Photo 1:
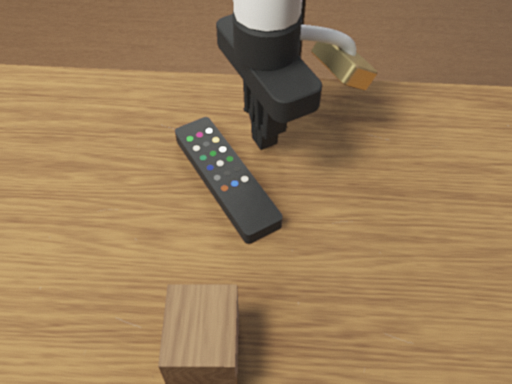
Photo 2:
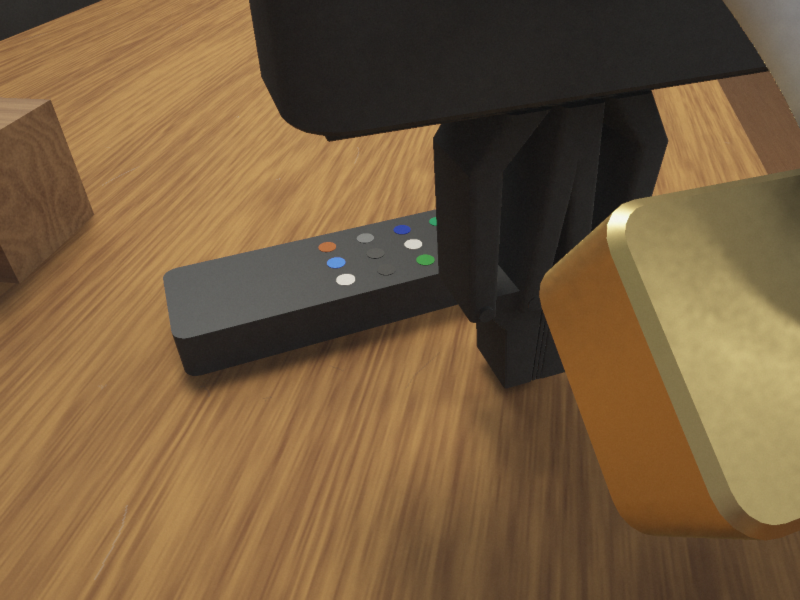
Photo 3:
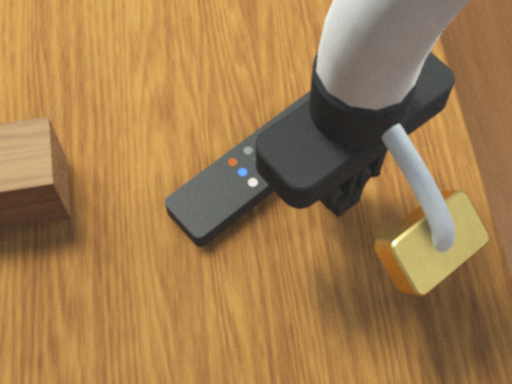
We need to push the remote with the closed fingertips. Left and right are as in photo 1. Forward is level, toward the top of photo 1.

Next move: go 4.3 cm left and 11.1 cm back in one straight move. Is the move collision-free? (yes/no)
no
